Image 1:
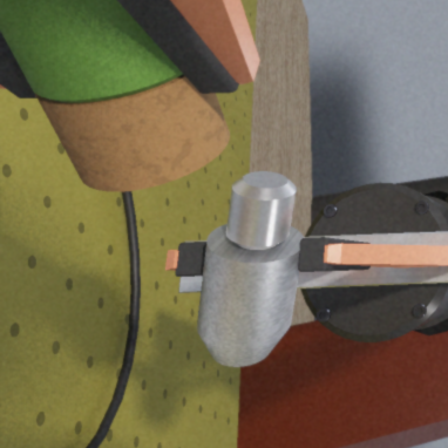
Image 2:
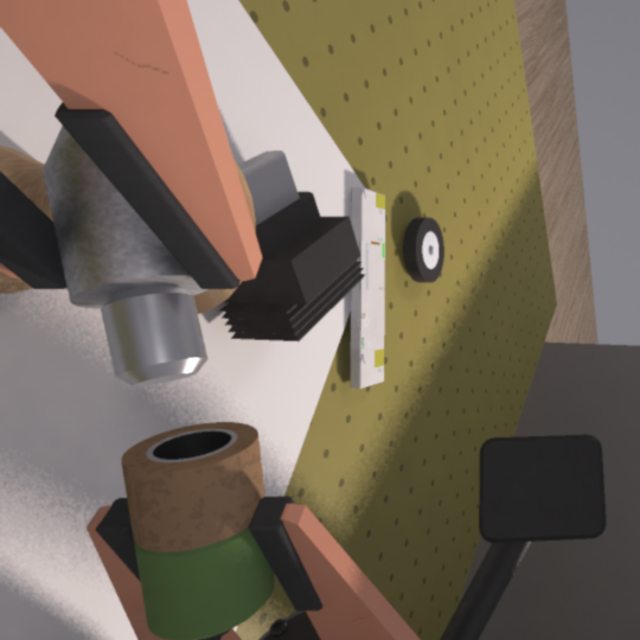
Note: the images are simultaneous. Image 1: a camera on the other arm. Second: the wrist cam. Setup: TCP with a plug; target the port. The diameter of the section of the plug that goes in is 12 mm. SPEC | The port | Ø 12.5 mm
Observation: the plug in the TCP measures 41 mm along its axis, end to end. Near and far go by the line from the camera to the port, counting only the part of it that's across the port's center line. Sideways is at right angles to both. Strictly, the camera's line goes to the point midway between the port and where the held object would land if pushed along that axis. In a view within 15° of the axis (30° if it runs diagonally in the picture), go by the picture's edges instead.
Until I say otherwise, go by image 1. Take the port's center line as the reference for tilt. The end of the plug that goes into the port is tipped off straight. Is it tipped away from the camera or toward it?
away

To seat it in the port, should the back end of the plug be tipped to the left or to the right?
right

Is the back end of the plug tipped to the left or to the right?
left

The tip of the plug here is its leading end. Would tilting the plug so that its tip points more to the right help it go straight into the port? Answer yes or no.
no

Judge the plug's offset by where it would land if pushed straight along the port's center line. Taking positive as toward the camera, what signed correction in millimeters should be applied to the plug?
+8.9 mm

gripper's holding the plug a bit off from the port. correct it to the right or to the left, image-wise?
to the left

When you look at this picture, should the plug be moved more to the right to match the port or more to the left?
left

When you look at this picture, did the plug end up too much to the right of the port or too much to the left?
right
